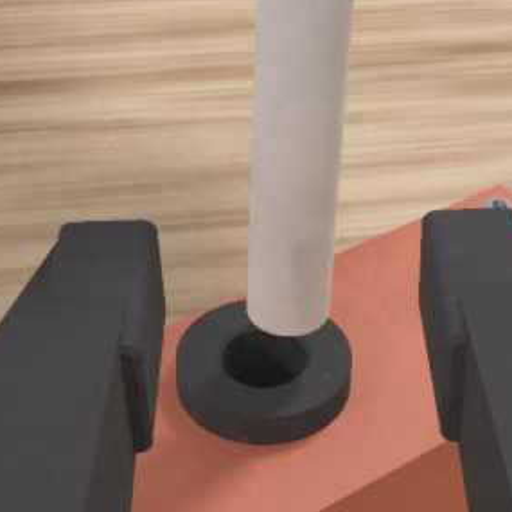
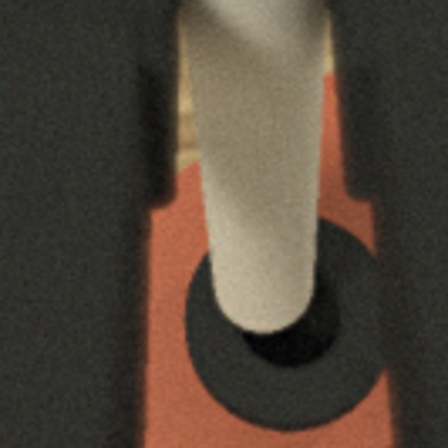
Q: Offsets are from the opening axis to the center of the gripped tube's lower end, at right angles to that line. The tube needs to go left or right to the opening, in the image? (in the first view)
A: Left
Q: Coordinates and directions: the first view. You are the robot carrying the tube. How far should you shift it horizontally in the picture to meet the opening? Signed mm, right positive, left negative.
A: -2.8 mm
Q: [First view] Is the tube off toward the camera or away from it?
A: toward
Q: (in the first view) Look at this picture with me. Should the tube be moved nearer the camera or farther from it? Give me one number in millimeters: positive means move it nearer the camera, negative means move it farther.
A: -0.9 mm
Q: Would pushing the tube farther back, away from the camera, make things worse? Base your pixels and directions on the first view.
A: No
